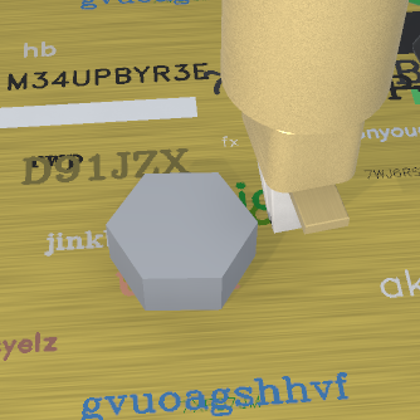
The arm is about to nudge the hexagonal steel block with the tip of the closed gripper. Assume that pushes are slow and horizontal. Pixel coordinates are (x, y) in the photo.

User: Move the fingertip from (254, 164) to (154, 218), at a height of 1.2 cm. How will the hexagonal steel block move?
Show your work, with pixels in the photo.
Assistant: In the photo, it goes mostly left.
The center of mass is at (182, 240).
The push's line passes above the center of mass.
Pushing left, above the center of mass, turns it counterclockwise.
Answer: It slides, and turns counterclockwise by about 45° (seen from above).
